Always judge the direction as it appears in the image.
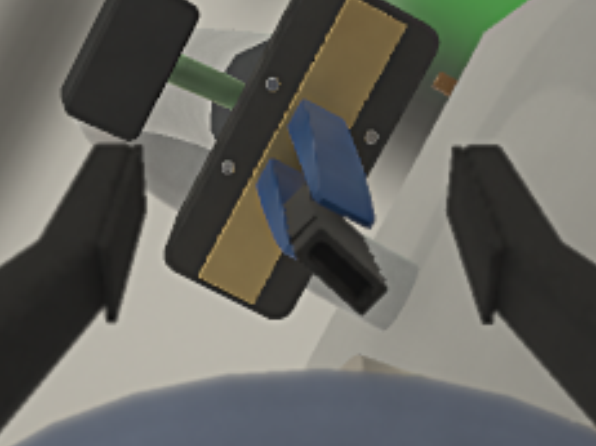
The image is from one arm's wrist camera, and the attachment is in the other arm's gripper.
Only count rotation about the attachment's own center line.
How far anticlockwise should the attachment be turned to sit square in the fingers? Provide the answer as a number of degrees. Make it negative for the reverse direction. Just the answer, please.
15
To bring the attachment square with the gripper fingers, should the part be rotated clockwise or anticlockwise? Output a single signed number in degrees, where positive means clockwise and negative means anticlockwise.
-15
